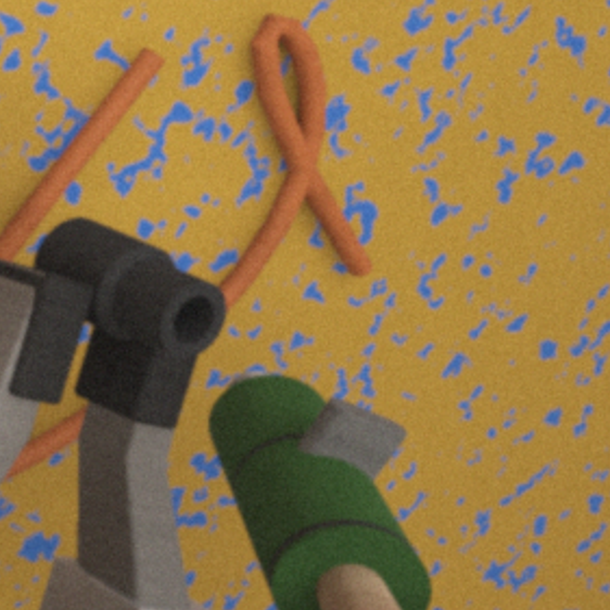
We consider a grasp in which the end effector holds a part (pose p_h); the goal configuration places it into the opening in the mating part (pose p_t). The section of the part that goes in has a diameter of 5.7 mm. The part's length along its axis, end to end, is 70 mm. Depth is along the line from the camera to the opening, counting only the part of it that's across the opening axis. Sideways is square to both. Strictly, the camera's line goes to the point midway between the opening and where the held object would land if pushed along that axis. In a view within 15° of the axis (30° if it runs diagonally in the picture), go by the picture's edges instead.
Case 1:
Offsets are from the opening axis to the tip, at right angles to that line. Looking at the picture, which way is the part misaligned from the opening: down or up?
Down
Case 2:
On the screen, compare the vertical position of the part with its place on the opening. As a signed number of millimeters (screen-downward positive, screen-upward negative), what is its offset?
+4.4 mm
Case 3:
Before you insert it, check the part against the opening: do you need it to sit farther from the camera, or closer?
Closer
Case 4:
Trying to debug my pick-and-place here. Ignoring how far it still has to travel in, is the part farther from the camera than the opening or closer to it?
Farther
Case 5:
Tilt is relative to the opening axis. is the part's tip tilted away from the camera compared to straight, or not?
yes
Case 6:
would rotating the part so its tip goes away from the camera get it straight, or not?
no
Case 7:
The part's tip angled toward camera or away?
away
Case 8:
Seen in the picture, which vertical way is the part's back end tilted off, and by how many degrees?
Down, 18°
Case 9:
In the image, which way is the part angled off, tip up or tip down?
Tip up
